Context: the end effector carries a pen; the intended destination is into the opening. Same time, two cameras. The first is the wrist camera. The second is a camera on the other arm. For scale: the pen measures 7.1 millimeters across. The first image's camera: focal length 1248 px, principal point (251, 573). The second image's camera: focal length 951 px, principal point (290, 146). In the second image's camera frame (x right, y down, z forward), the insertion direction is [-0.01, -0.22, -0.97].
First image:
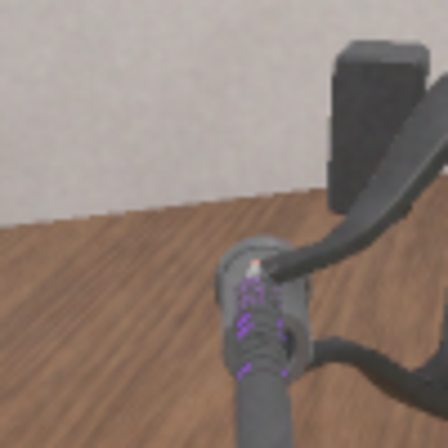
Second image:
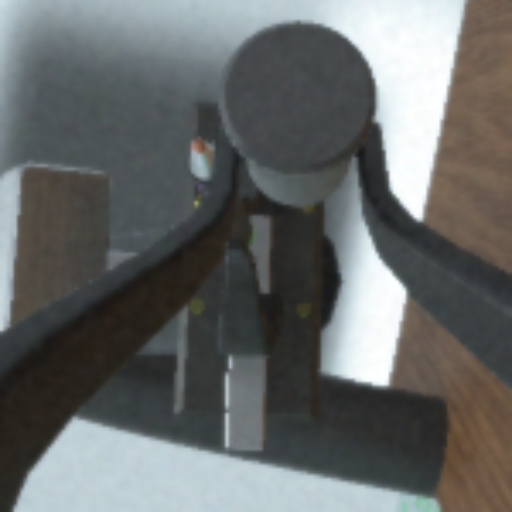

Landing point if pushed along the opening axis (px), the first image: (255, 261)
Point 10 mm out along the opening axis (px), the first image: (268, 374)
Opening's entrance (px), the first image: (267, 349)
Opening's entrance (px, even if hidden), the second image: (298, 154)
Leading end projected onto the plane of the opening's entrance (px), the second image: (196, 140)
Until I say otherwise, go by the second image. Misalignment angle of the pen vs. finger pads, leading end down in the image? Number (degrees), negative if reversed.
-1
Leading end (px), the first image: (255, 261)
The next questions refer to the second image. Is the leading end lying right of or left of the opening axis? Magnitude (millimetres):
15.5 mm left
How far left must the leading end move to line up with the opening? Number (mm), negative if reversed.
-15.5
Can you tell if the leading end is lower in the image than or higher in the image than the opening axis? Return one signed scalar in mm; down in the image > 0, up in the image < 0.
-2.3
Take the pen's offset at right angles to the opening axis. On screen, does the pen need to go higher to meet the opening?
No
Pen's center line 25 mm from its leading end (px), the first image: (258, 319)
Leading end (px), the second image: (196, 140)
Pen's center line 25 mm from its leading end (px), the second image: (211, 172)
